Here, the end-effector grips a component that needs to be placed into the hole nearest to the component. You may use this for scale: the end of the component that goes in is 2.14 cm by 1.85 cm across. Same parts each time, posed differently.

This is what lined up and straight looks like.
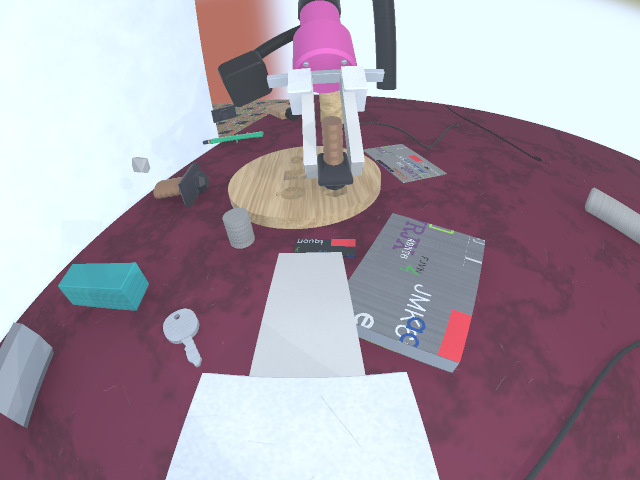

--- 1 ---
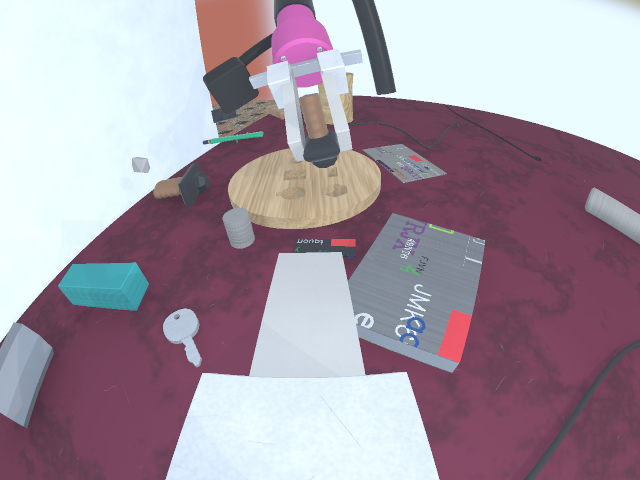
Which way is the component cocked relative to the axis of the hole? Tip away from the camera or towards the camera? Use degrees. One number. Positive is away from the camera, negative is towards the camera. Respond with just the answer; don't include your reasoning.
-6
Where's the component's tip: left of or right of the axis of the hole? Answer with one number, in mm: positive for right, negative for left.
-6
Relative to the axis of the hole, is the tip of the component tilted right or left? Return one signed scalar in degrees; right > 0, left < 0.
10
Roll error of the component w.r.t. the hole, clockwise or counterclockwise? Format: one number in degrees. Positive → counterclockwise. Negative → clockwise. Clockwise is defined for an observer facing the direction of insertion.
0
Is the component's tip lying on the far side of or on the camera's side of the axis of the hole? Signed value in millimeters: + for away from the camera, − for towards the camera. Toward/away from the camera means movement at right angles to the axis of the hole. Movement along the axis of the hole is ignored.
-1
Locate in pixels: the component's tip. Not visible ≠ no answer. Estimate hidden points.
(326, 165)
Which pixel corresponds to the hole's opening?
(334, 190)

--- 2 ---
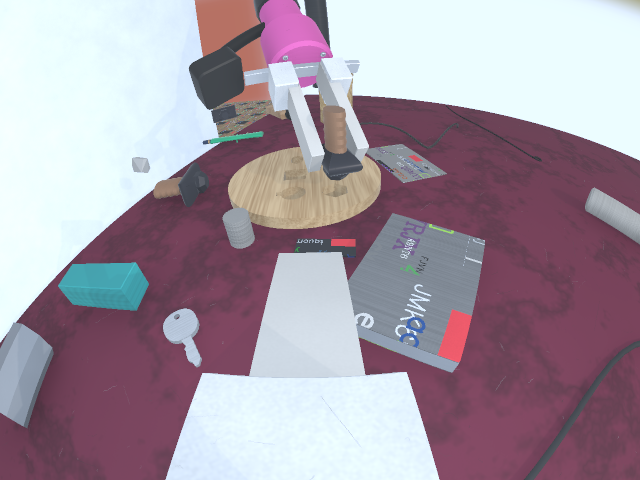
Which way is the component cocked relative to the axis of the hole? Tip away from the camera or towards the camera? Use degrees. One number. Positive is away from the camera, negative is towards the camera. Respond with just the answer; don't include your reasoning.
0
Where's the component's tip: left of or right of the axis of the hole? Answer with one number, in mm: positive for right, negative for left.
2
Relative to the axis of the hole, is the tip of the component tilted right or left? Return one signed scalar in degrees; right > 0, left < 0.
0
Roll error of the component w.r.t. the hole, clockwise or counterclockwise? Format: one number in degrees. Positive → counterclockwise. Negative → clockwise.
14
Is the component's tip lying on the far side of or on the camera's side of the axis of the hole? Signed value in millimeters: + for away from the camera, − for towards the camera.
0
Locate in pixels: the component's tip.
(336, 176)
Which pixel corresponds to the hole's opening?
(334, 190)

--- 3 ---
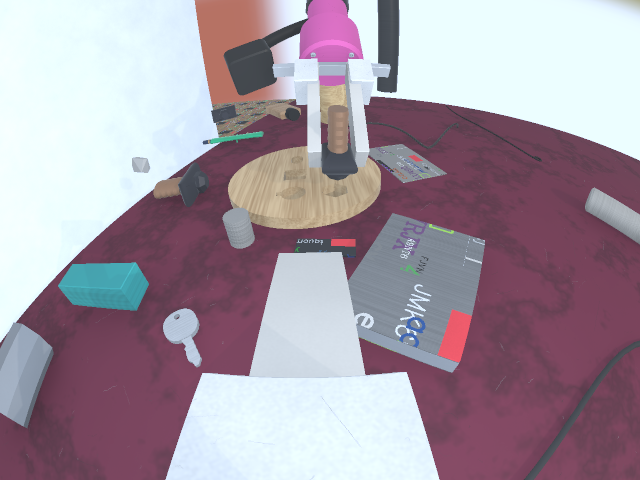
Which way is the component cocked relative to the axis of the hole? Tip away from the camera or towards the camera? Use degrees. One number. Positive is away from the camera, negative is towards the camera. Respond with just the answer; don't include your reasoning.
-1
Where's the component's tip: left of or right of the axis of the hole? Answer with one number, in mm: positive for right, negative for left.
2
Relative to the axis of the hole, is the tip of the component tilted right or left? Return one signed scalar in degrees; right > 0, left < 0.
-3
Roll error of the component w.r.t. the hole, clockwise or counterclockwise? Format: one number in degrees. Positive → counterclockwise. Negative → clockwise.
0
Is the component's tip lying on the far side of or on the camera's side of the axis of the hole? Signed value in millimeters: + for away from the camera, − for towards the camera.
1
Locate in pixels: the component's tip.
(337, 176)
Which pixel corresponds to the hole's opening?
(334, 190)

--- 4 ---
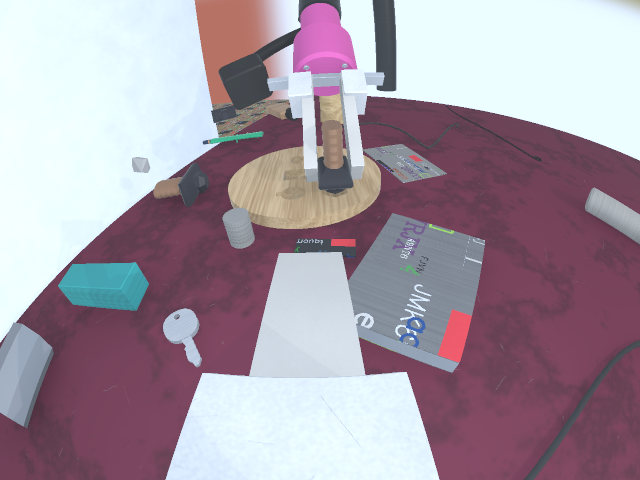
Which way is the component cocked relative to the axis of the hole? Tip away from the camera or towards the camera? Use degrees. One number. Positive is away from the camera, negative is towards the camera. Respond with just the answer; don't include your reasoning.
0
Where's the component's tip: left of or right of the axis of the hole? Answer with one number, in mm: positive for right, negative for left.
0
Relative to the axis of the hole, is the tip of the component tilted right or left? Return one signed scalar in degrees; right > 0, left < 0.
0
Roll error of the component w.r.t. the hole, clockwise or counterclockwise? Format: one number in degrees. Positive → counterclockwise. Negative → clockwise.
0
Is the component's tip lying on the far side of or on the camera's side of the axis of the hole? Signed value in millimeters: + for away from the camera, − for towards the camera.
0
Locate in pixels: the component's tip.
(334, 189)
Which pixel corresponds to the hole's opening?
(334, 190)
